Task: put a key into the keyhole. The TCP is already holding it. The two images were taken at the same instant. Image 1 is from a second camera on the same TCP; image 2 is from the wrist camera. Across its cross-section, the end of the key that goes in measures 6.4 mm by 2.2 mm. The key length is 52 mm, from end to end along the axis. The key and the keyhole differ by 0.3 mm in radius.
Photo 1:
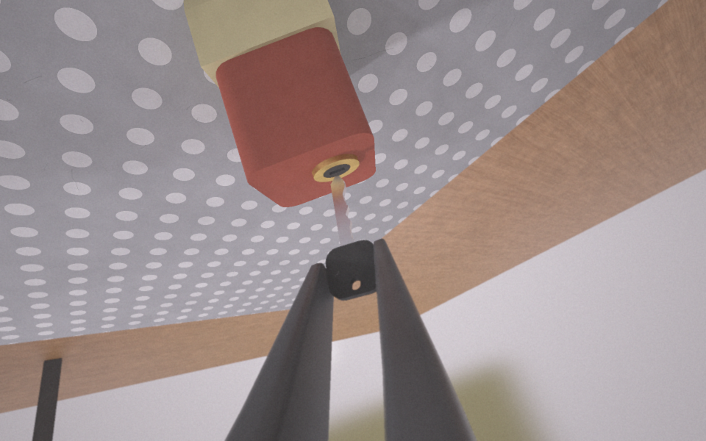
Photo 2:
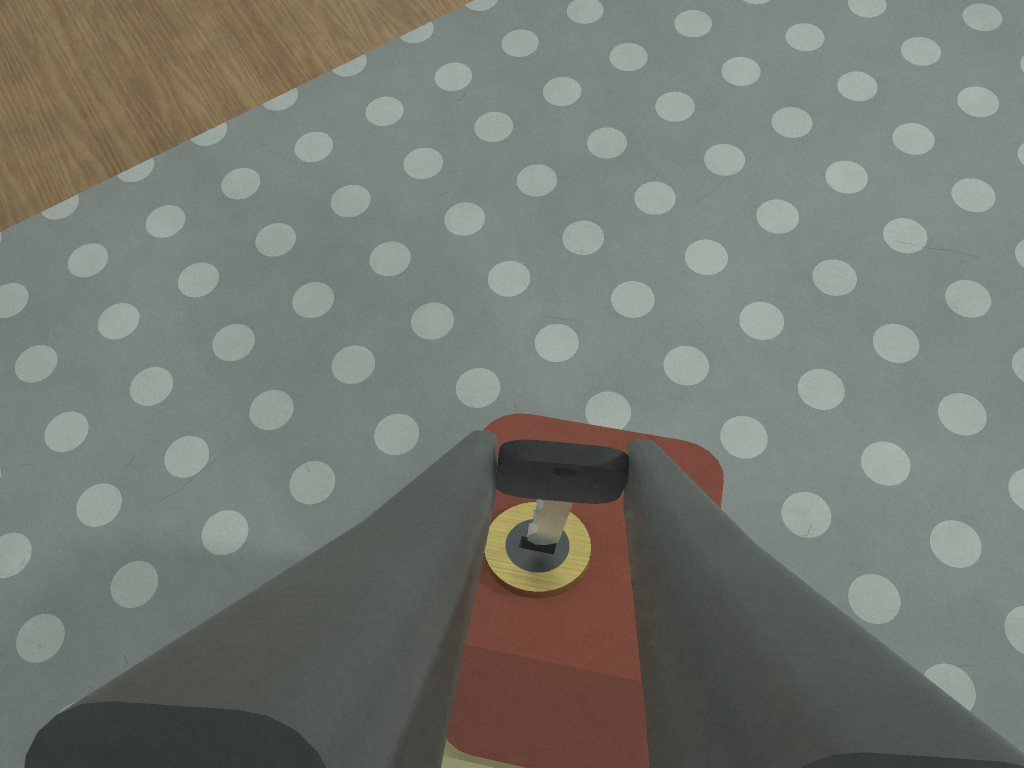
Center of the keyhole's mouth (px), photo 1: (336, 171)
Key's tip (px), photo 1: (337, 177)
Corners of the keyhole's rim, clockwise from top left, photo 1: (328, 172), (344, 167), (344, 169), (329, 174)
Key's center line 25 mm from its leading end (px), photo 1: (346, 228)
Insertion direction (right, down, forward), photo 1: [-0.34, -0.92, 0.19]
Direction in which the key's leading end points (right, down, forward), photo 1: [-0.16, -0.85, 0.51]
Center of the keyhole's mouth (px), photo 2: (537, 545)
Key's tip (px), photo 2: (540, 539)
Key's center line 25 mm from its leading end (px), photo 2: (551, 503)
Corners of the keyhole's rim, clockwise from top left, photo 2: (521, 536), (556, 542), (553, 554), (518, 547)
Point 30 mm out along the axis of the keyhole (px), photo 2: (540, 445)
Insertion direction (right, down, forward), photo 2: [0.00, 0.68, 0.73]
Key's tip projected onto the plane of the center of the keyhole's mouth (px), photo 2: (540, 548)
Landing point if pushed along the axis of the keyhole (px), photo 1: (335, 171)
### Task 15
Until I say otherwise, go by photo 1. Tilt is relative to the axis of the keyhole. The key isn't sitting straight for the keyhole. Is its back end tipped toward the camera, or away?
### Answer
Toward
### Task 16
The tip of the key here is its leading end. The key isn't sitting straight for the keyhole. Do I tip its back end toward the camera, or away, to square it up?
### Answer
Away
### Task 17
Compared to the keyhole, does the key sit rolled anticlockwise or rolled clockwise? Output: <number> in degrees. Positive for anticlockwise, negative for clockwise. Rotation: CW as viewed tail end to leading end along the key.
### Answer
+9
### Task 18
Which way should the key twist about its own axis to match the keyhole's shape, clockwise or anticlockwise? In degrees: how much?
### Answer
9° clockwise
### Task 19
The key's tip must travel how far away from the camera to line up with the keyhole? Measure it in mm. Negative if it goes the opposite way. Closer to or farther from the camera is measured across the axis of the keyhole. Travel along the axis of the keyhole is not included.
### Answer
+0.7
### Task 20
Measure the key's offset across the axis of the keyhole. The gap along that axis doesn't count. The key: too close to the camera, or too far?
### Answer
Too close
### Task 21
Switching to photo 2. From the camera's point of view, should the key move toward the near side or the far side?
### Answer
Toward the far side.
